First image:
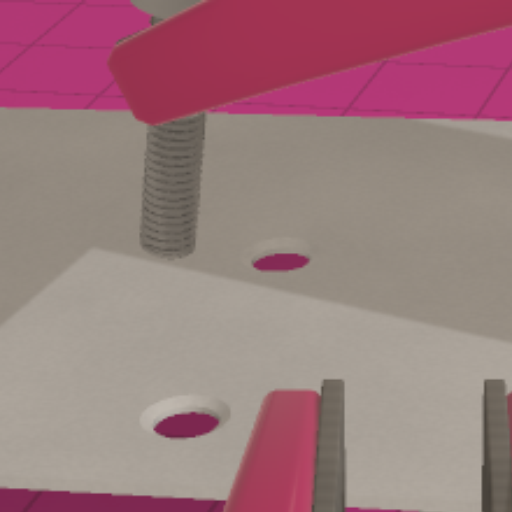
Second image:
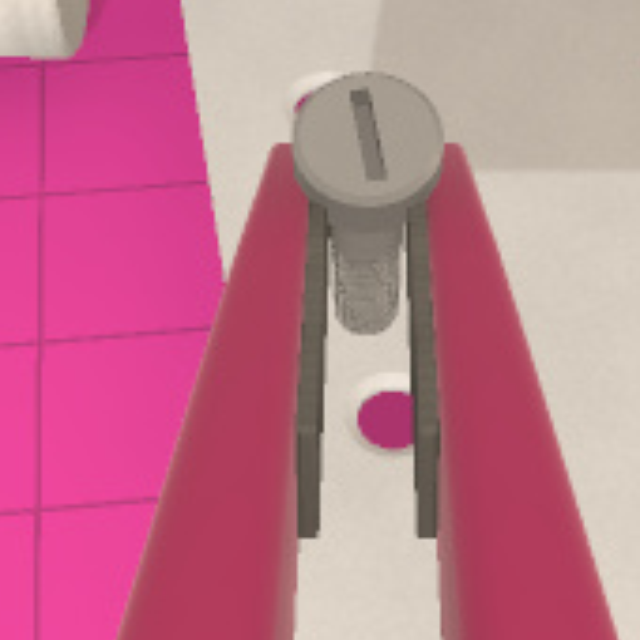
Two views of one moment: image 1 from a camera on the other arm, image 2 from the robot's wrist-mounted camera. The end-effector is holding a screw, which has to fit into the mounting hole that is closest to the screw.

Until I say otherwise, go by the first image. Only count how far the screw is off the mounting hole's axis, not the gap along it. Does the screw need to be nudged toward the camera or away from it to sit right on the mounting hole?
Away from it
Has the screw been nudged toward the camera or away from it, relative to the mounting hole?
Toward it
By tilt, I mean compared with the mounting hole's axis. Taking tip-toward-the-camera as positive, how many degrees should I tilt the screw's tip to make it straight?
5 degrees
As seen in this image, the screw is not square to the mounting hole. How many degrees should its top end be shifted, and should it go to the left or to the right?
10 degrees, to the left
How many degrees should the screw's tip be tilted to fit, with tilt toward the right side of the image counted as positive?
10°
